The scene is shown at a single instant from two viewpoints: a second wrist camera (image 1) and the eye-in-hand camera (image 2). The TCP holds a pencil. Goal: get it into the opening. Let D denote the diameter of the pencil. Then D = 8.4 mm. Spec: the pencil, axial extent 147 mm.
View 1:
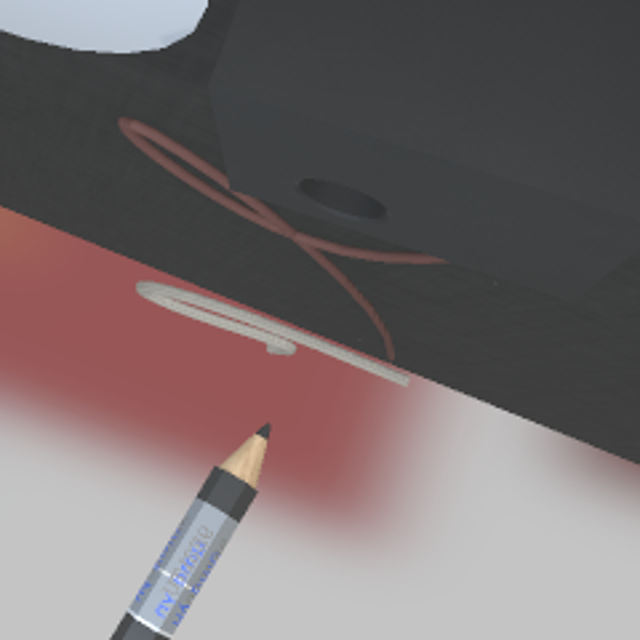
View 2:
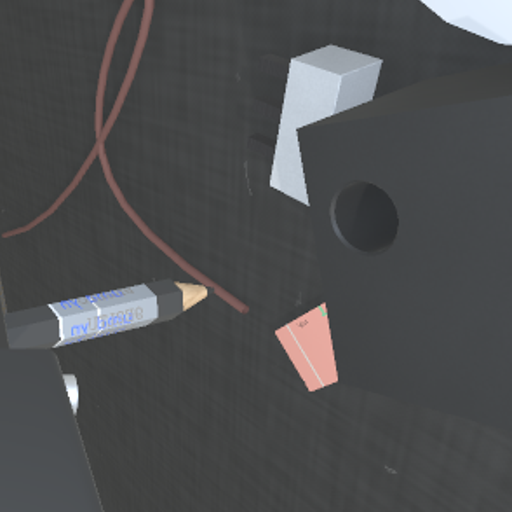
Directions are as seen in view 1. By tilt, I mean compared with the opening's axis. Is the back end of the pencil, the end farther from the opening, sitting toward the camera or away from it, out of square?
Toward the camera
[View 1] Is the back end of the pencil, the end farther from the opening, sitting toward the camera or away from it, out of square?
Toward the camera
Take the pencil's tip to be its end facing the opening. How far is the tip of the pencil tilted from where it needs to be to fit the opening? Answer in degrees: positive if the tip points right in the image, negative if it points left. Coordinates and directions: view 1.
+11°
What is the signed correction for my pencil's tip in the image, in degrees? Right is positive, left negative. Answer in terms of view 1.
-11°
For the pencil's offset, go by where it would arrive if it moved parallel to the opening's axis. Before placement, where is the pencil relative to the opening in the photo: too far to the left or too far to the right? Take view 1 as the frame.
It's too far to the right.
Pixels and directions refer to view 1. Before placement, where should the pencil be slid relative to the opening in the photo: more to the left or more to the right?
It should be slid more to the left.
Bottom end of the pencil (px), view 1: (269, 424)
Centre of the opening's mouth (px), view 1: (341, 201)
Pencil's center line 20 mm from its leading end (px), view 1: (207, 527)
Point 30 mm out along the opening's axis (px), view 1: (281, 368)
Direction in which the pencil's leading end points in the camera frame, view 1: [0.52, -0.85, 0.10]
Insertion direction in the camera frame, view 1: [0.35, -0.94, 0.05]
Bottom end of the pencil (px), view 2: (213, 289)
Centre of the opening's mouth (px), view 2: (362, 218)
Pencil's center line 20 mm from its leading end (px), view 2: (131, 307)
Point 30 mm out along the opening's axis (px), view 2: (248, 266)
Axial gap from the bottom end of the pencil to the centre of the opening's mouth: 39.5 mm
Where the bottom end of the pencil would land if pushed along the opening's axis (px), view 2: (366, 224)
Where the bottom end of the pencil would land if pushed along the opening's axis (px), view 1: (350, 203)
